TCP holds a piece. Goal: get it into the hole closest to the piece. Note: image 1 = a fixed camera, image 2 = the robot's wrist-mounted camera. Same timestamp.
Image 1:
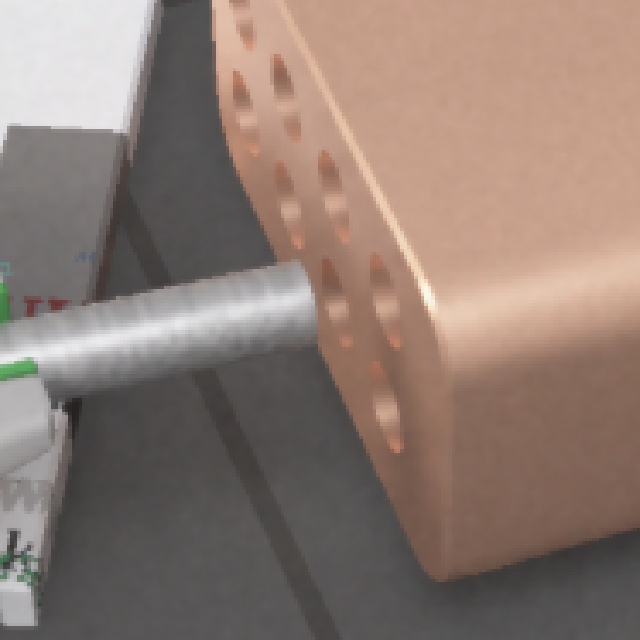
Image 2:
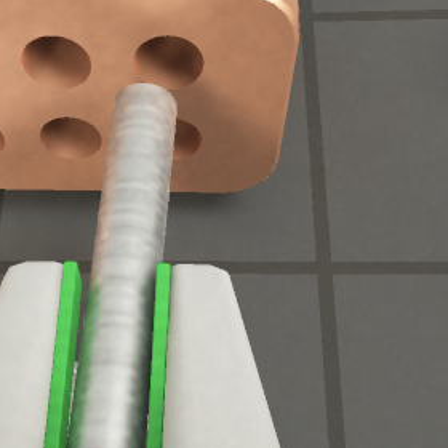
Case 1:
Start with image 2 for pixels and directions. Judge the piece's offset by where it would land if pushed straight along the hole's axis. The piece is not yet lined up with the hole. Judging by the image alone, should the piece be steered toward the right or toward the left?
Toward the right
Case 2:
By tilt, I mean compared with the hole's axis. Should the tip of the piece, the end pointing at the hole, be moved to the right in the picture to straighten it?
No
